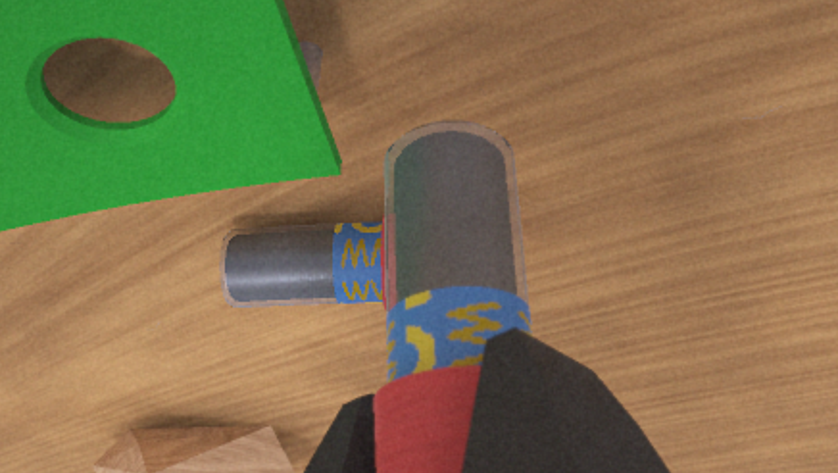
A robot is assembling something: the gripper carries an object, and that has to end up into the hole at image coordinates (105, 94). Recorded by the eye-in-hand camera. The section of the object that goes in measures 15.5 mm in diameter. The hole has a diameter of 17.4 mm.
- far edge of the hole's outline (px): [110, 137]
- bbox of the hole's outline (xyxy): [38, 45, 174, 137]
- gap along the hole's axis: 6 mm
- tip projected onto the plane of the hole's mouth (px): [448, 118]
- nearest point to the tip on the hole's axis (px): [94, 131]

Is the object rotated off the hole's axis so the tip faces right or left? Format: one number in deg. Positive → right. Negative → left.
-3

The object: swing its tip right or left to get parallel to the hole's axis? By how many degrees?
right, 3 degrees

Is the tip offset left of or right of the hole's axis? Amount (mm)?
right, 42 mm
